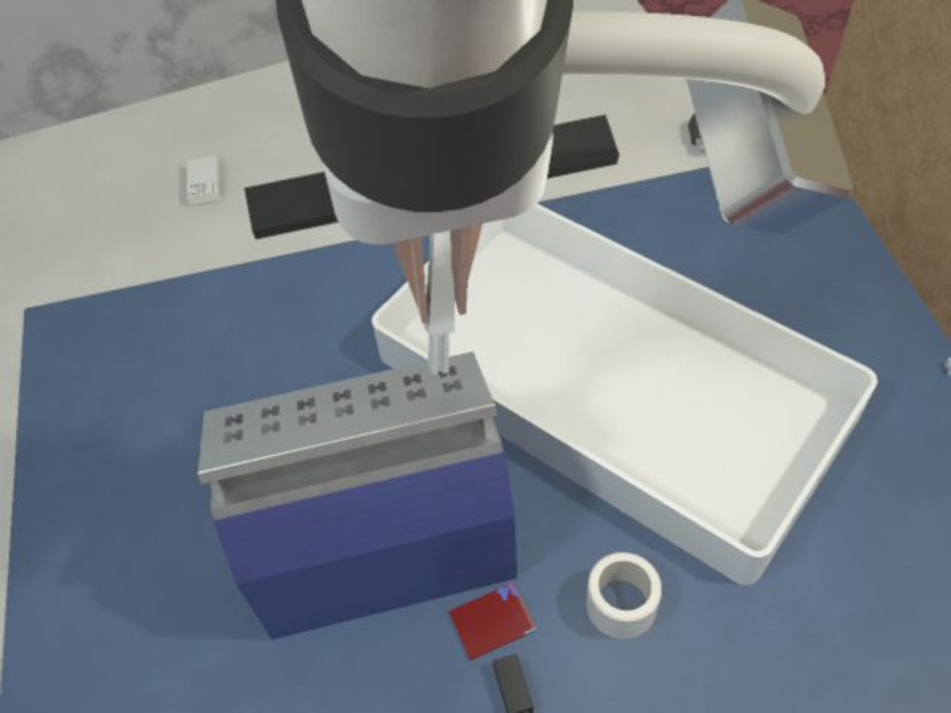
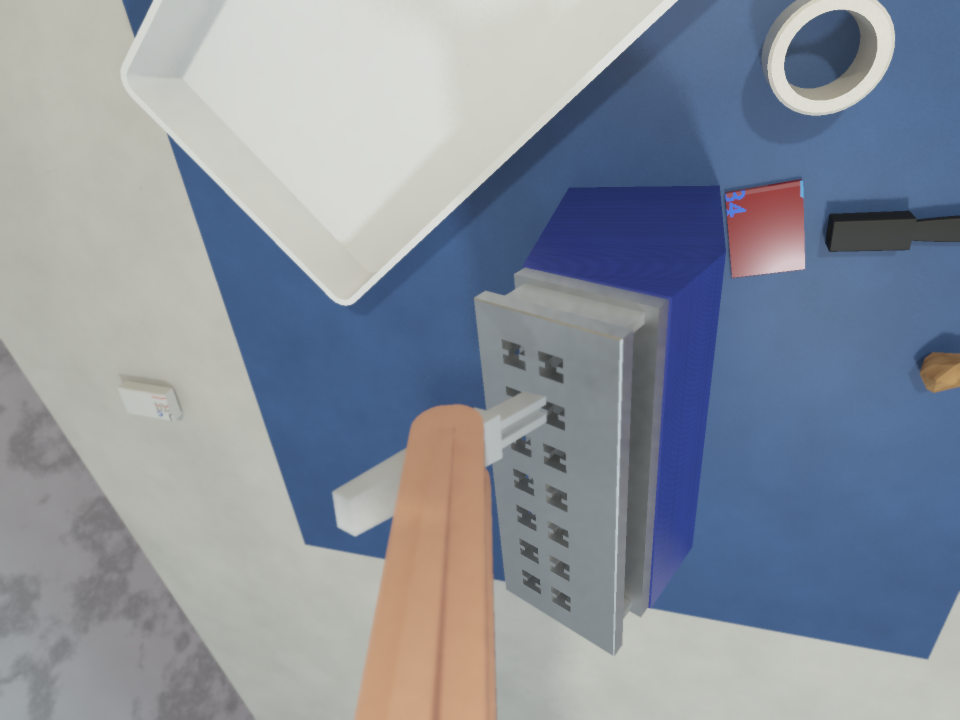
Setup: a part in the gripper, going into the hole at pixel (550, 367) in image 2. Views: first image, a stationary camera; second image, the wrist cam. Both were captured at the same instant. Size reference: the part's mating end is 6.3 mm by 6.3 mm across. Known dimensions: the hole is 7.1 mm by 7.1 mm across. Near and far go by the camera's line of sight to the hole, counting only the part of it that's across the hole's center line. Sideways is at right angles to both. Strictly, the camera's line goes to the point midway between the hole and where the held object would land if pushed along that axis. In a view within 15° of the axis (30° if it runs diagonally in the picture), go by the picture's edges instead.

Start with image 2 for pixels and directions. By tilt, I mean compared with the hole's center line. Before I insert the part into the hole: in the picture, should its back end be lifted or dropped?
Dropped
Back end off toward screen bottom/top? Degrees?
Toward screen top, 7°
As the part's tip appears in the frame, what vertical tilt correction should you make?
Tip tilted up
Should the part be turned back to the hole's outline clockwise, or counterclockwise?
clockwise
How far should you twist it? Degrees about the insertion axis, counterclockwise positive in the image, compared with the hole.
-7
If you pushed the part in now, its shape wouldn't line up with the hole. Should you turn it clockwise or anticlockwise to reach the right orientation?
Turn it clockwise.
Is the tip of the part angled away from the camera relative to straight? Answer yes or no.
yes
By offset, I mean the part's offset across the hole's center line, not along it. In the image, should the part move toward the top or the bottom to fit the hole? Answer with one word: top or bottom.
top
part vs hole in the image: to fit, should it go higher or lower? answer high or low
high
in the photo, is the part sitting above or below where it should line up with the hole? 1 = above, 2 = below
2
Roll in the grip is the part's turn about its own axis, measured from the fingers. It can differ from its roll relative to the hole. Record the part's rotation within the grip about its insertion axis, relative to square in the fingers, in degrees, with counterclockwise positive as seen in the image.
+7°
